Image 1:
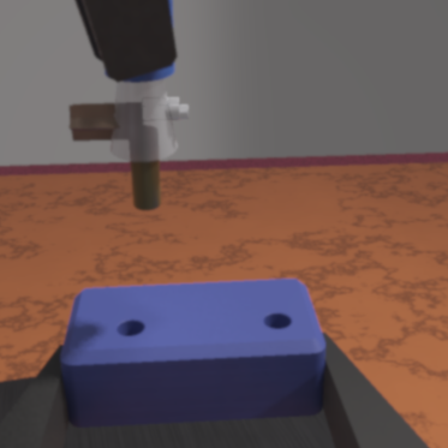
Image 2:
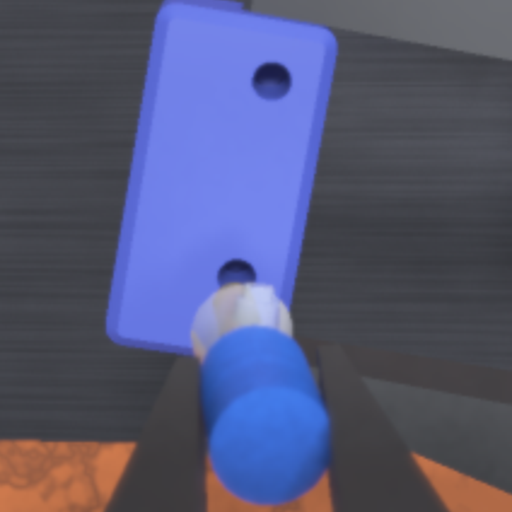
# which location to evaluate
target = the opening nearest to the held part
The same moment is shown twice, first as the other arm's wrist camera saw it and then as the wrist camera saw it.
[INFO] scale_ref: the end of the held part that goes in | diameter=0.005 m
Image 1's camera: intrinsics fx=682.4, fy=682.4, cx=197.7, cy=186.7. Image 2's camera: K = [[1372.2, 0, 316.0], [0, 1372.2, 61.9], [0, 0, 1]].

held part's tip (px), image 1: (147, 204)
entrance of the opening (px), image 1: (130, 327)
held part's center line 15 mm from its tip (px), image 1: (142, 124)
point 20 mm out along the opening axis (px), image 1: (122, 232)
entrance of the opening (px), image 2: (236, 278)
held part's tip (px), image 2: (233, 302)
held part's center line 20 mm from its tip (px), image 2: (249, 363)
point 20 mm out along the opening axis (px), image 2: (238, 328)
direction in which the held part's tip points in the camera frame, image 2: [-0.14, -0.15, 0.98]
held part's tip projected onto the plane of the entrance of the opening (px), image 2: (232, 243)
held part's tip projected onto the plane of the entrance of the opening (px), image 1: (155, 322)

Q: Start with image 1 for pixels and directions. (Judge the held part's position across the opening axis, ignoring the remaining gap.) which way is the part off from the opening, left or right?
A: right

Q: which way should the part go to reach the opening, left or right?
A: left

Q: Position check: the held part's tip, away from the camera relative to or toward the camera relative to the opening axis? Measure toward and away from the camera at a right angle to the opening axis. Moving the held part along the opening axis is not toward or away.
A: away

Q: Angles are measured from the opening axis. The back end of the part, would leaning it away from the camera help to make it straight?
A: Yes

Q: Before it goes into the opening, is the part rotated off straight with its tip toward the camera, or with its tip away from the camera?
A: It's rotated with its tip away from the camera.
